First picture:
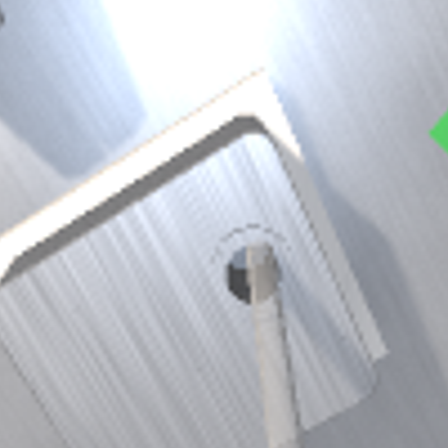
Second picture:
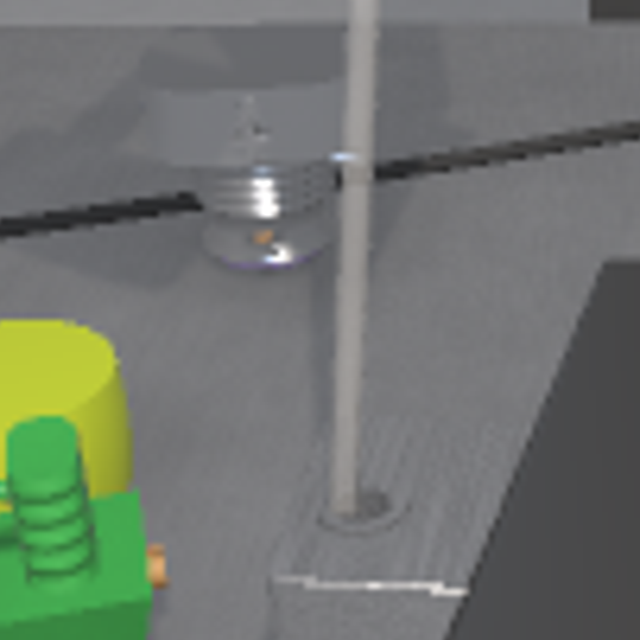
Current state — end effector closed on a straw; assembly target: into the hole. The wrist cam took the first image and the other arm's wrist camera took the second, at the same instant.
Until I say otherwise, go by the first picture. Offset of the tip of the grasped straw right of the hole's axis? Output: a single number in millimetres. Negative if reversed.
1.1
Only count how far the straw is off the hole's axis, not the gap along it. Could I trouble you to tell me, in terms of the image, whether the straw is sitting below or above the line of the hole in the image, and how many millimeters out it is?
Above, 3.5 mm
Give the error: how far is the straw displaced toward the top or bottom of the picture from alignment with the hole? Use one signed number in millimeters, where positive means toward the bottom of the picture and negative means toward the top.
-3.5 mm
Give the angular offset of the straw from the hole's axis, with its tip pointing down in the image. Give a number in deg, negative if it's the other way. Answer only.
-10.4
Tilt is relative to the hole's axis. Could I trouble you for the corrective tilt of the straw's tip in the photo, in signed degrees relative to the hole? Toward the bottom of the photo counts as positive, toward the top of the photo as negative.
+10.4°
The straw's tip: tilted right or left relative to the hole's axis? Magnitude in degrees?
Left, 0.3°
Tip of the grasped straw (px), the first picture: (259, 253)
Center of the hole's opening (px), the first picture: (252, 274)
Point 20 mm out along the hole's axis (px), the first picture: (258, 300)
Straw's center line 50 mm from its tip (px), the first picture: (278, 389)
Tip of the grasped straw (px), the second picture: (342, 510)
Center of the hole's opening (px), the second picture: (362, 505)
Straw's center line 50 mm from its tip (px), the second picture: (355, 217)
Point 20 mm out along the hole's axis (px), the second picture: (353, 401)
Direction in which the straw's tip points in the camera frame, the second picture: [-0.08, 0.93, 0.35]
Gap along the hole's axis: 0.6 mm
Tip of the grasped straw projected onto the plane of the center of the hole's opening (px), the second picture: (343, 513)
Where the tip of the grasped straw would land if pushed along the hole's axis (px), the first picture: (259, 253)
